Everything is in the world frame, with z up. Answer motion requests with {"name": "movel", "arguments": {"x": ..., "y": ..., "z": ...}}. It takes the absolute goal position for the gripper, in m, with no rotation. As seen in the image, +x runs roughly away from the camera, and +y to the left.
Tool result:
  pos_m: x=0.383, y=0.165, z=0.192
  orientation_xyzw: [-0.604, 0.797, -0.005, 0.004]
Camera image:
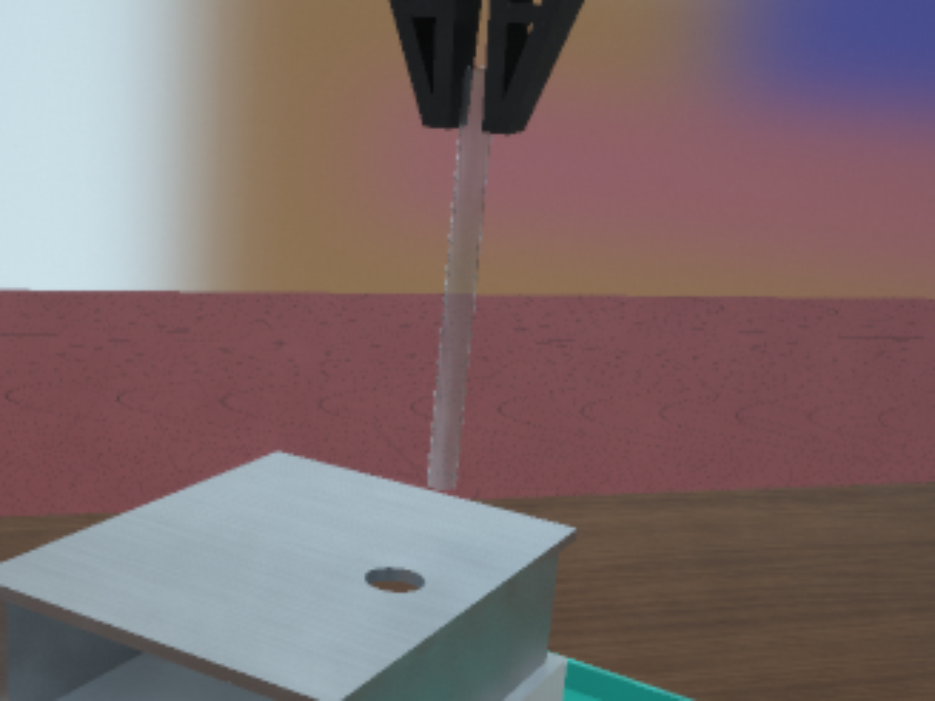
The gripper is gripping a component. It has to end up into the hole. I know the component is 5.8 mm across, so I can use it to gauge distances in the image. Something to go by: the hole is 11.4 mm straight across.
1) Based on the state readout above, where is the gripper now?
x=0.383, y=0.165, z=0.192
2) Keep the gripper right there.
{"name": "movel", "arguments": {"x": 0.383, "y": 0.165, "z": 0.192}}
